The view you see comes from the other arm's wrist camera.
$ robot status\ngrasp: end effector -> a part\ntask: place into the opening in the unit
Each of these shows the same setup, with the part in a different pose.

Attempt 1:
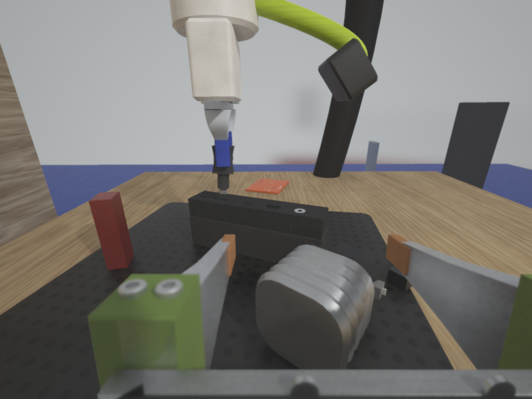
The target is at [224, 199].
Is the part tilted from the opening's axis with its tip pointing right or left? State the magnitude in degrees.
4° left
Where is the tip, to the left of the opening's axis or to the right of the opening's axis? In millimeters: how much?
0.8 mm left
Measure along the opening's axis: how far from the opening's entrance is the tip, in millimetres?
8.7 mm

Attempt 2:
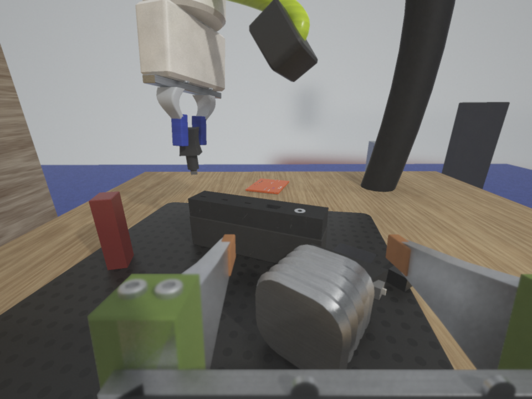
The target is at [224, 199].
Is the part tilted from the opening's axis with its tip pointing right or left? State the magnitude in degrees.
2° right
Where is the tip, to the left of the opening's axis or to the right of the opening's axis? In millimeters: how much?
27.4 mm left
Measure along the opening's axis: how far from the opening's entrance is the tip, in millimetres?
23.3 mm
